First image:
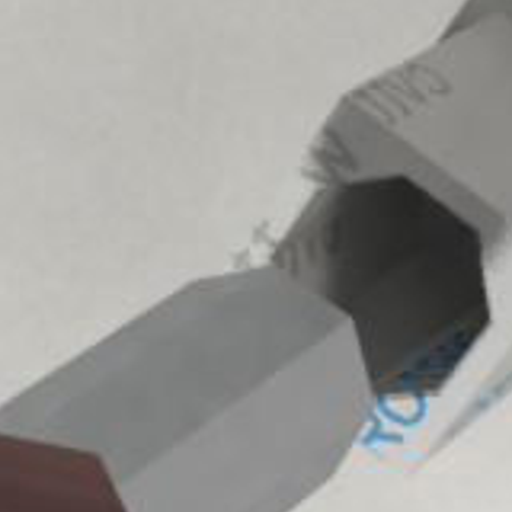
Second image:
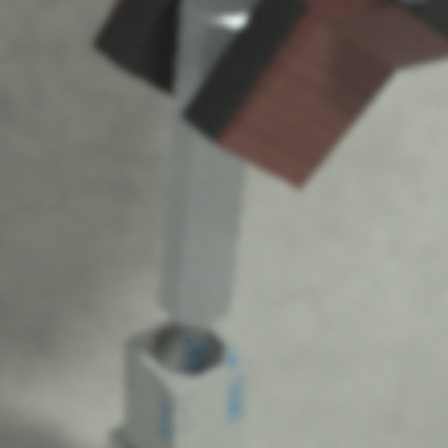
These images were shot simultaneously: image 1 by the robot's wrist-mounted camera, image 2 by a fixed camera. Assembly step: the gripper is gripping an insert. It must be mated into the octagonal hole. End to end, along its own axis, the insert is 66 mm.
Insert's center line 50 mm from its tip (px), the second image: (216, 76)
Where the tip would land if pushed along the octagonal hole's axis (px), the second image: (193, 354)
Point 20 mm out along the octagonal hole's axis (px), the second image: (190, 261)
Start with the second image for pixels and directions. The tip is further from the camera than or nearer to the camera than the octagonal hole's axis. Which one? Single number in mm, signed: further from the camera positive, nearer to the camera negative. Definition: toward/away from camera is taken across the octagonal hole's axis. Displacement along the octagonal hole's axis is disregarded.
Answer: -1
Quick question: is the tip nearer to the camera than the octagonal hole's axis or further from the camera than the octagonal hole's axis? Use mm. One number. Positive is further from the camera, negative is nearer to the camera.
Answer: -1
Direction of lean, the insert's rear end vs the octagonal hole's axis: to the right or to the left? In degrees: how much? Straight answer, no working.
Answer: Right, 2°
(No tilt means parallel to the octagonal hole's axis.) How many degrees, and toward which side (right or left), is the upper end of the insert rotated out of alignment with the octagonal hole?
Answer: 2° to the right
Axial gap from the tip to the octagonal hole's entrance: 12 mm
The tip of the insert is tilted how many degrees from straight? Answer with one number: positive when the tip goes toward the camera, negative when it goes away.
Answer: -4°
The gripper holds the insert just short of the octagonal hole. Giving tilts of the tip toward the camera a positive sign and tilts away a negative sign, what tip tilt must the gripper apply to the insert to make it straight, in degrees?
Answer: +4°
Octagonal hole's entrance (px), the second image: (187, 349)
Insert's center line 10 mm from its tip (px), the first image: (176, 441)
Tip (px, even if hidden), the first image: (269, 373)
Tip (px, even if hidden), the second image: (195, 302)
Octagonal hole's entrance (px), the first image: (375, 290)
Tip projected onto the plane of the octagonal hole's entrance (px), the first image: (359, 312)
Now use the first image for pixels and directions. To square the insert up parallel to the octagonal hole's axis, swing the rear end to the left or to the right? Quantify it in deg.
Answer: Right, 2°
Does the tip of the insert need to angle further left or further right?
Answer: Further left
